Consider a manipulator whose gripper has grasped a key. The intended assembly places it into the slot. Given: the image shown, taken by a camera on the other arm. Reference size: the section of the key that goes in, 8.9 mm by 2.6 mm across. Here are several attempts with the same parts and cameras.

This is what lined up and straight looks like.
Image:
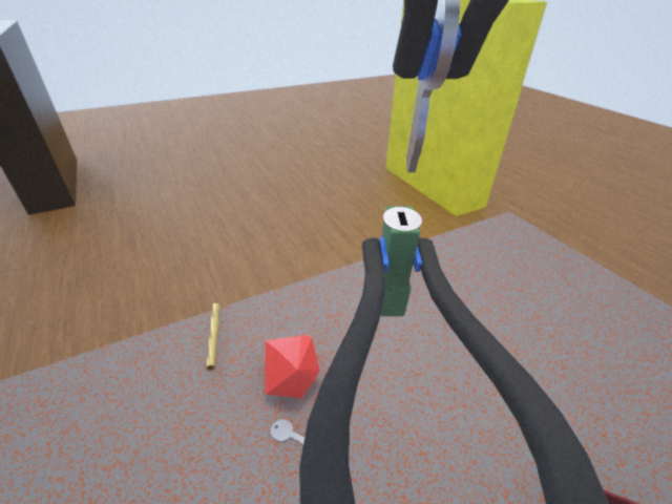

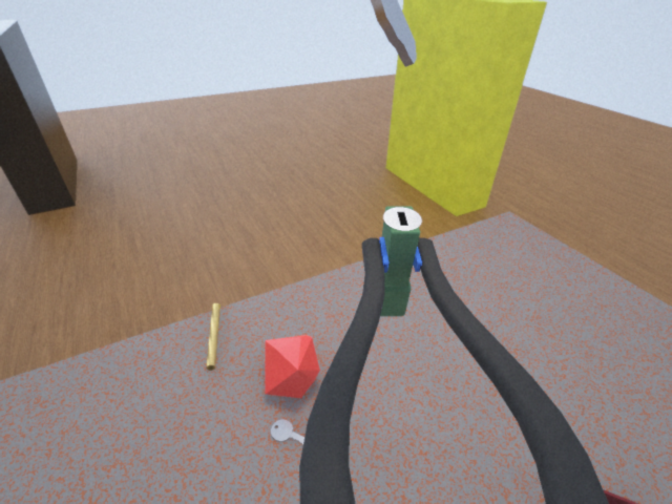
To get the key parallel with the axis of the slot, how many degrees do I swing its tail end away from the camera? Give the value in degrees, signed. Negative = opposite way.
+11

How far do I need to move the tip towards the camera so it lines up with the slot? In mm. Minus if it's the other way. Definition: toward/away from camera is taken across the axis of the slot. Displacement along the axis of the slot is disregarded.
-8.0

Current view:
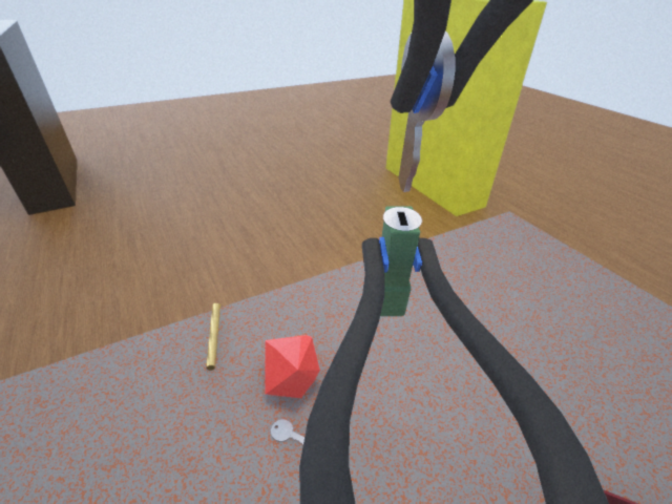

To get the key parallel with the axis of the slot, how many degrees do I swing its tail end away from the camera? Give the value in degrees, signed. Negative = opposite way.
0

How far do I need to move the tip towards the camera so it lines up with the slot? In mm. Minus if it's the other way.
+6.4
